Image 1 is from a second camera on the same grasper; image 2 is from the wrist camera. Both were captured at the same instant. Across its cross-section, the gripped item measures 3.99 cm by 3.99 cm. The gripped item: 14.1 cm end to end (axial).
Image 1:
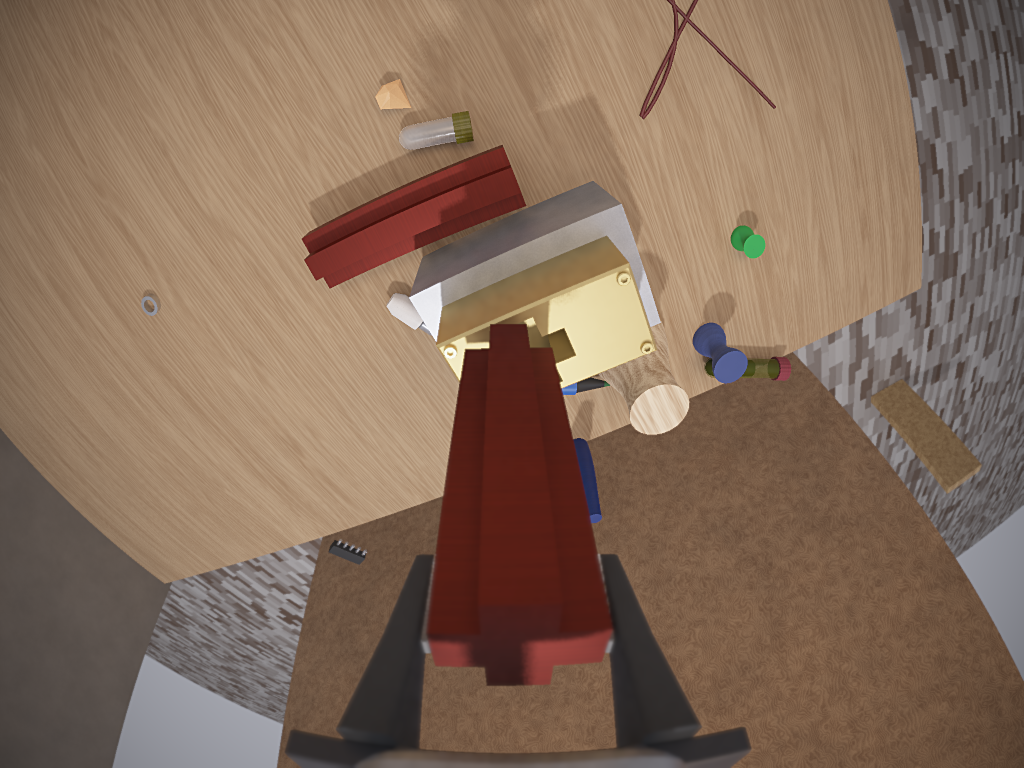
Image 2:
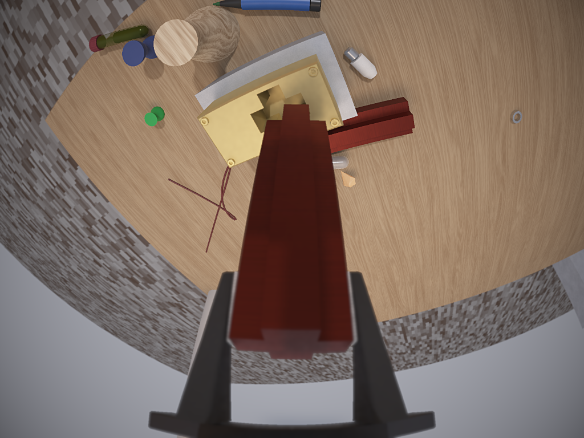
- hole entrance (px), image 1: (532, 357)
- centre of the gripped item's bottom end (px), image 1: (508, 363)
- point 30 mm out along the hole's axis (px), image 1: (538, 392)
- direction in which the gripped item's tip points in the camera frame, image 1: [-0.02, -0.49, 0.87]
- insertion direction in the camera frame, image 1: [-0.06, -0.57, 0.82]
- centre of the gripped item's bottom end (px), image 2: (296, 130)
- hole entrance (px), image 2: (279, 113)
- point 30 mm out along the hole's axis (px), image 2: (275, 129)
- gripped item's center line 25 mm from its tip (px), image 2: (295, 149)
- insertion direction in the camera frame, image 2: [0.06, -0.67, 0.74]
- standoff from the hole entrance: 15.8 mm
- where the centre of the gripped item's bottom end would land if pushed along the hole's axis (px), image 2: (297, 122)
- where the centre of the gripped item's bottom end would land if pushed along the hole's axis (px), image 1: (506, 346)
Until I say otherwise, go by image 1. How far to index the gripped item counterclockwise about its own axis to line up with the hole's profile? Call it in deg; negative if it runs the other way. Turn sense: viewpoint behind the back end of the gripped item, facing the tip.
+25
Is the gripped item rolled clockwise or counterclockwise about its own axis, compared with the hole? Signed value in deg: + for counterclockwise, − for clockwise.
-25
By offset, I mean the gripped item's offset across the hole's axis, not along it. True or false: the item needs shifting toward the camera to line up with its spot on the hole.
False
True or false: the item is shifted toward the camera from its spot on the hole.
True
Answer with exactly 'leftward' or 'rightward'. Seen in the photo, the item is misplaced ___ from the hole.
leftward
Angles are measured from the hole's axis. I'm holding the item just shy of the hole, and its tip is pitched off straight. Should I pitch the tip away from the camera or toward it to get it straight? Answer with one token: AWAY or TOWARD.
TOWARD
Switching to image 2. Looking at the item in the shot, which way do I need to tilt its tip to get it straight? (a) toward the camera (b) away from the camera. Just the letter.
b
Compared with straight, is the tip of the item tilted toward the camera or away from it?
The tip is tilted 5° toward the camera.
